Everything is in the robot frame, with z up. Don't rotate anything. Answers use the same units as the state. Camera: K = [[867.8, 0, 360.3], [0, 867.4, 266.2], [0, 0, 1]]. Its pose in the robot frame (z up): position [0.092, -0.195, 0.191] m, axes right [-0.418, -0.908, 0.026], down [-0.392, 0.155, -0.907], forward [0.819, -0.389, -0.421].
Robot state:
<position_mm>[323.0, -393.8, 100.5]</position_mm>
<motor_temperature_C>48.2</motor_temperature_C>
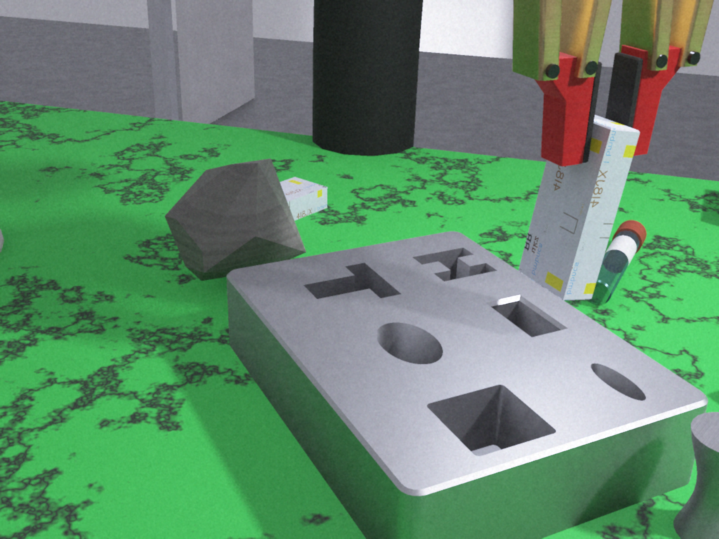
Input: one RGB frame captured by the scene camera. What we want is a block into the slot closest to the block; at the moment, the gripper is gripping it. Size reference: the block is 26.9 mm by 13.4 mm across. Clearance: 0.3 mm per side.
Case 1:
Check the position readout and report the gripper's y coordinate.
-393.8
